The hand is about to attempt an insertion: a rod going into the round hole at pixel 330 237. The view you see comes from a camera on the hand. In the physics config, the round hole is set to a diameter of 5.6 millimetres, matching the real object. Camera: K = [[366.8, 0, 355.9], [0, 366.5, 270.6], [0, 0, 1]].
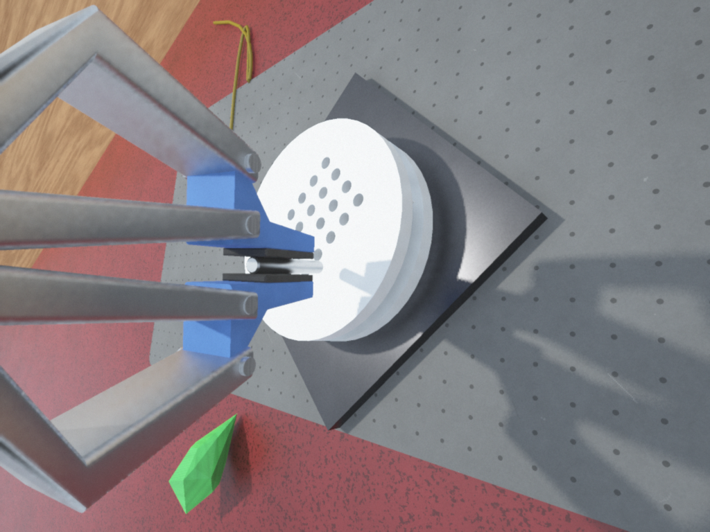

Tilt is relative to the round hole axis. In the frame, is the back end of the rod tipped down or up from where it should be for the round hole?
down

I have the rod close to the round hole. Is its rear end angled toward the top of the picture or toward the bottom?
Bottom

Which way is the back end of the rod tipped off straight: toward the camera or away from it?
The back end is tipped toward the camera.

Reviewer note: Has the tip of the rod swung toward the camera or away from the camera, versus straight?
The tip has swung 17.8° away from the camera.

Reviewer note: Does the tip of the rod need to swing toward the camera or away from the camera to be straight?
The tip needs to swing 17.8° toward the camera.

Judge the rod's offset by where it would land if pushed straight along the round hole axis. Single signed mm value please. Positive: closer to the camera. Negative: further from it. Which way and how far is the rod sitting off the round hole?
7

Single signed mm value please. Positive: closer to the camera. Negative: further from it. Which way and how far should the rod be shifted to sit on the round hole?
-7

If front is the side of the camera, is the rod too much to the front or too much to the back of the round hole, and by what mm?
Too much to the front, 7 mm.

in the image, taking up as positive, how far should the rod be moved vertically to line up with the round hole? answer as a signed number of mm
+13 mm

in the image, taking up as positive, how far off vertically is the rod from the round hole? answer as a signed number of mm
-13 mm
